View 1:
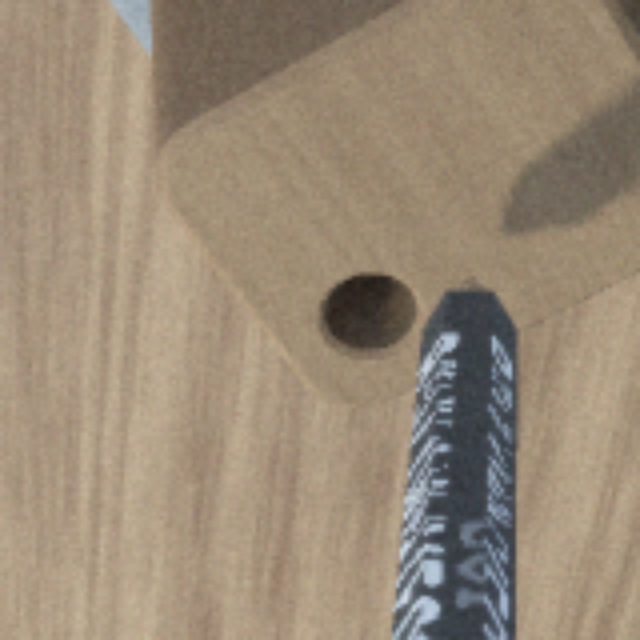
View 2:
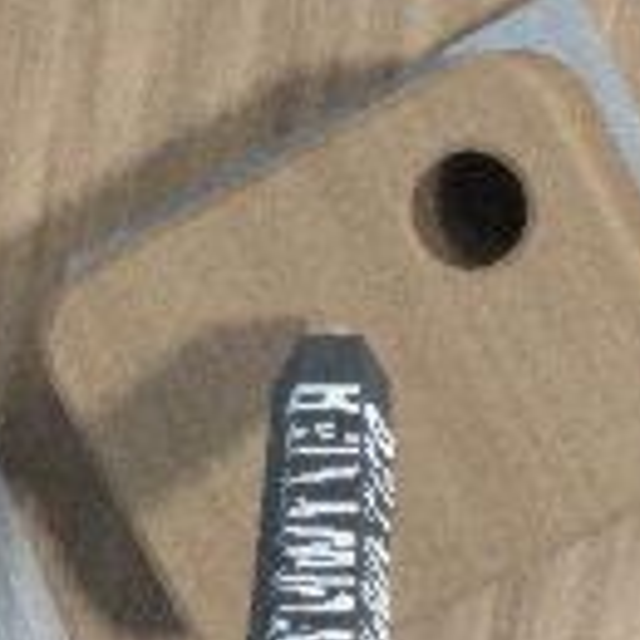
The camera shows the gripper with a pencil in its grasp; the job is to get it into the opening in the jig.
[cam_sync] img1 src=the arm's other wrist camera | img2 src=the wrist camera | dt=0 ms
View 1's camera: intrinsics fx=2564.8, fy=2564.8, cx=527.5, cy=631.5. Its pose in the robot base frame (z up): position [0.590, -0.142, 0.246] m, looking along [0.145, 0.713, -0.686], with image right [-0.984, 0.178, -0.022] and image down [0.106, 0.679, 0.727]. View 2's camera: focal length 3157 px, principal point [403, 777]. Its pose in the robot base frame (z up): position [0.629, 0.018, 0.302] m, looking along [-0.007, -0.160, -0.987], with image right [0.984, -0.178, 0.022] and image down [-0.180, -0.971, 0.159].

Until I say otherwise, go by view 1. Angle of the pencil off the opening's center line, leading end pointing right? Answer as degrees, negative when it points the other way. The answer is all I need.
5
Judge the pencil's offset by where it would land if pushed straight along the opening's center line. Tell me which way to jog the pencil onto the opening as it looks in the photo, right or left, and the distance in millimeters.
Left, 10.6 millimeters
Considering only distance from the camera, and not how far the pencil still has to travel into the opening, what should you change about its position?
Move it farther from the camera
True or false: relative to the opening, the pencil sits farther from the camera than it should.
False
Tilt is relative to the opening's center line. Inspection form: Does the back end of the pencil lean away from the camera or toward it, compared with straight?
The back end leans 15° toward the camera.
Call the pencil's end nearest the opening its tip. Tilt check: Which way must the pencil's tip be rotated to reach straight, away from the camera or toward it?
The tip must be rotated 15° toward the camera.
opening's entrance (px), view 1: [371, 316]
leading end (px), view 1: [472, 282]
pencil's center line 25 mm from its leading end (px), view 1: [467, 378]
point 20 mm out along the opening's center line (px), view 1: [387, 435]
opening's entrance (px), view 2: [467, 211]
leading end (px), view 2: [335, 324]
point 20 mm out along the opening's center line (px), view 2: [440, 227]
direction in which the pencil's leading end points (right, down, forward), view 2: [0.00, -0.47, 0.88]
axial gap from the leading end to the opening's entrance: 7.6 mm
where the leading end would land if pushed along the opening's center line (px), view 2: [348, 315]
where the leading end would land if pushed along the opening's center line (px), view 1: [464, 239]
